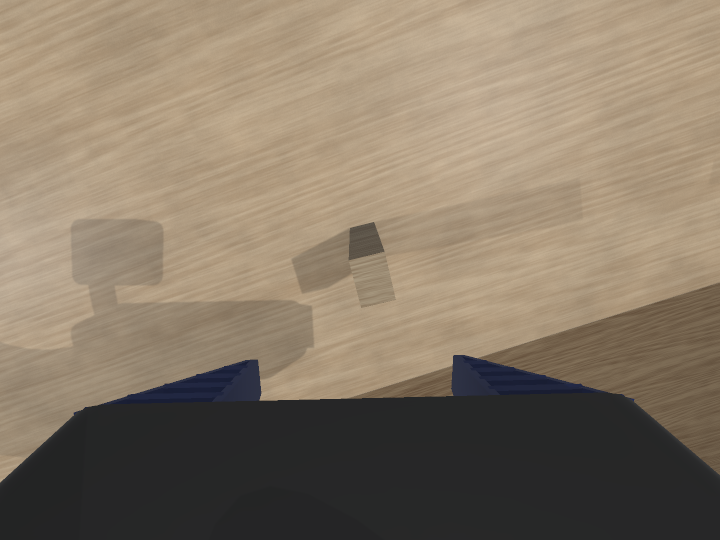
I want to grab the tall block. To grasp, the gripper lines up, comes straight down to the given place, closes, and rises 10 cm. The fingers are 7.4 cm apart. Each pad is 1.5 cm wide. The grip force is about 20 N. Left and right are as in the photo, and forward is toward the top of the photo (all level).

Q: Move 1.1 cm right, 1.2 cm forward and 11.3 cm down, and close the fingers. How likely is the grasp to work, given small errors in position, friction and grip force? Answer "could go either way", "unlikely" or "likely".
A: likely

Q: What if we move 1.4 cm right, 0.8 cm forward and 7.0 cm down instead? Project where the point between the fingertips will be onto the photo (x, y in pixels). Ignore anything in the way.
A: (380, 292)

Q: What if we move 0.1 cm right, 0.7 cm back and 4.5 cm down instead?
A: (356, 337)

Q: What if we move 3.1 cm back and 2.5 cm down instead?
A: (356, 403)

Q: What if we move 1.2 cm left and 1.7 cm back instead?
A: (326, 412)
